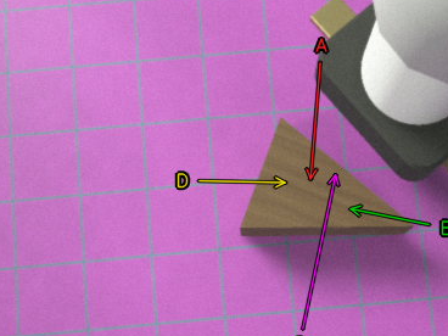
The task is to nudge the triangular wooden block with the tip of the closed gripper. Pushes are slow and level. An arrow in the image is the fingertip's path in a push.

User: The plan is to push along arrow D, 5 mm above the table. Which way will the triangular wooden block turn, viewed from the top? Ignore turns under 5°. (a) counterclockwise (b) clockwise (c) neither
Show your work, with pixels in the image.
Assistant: The push goes from (198, 180) to (285, 182).
In the image, it goes mostly right.
The center of mass is at (309, 195). Projected to the push's height, it's at (308, 199).
The push's line passes above the center of mass.
Pushing right, above the center of mass, turns it clockwise.
Answer: b
